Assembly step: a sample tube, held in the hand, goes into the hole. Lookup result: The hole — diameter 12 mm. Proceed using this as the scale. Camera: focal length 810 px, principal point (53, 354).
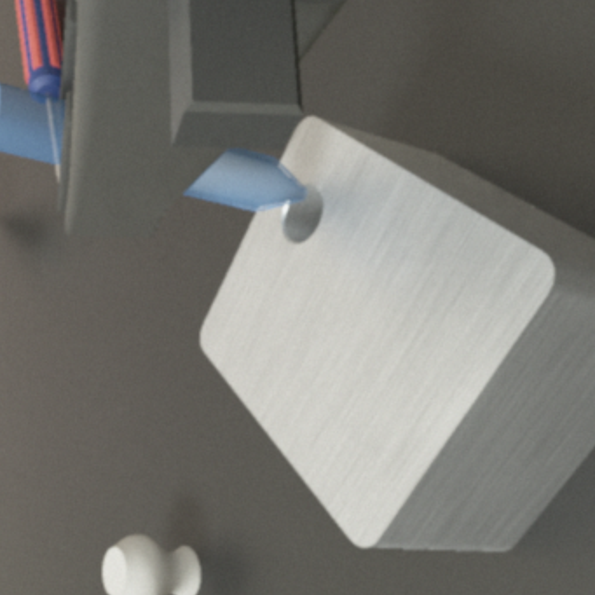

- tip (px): (302, 194)
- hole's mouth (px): (301, 214)
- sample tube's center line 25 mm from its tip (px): (204, 169)
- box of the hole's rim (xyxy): [282, 185, 321, 241]
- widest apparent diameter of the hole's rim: 58 px
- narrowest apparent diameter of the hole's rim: 36 px
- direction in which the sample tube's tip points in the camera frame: [0.91, 0.12, 0.40]
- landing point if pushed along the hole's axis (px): (303, 194)
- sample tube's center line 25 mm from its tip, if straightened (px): (204, 169)
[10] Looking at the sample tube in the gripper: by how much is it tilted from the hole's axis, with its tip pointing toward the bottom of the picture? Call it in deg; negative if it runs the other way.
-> 0.0
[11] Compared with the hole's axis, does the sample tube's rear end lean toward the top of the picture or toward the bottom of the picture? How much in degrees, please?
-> 0.0°
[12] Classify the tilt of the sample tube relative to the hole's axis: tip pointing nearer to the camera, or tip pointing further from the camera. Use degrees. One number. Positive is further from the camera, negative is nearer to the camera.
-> 0.0
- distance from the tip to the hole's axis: 4.3 mm
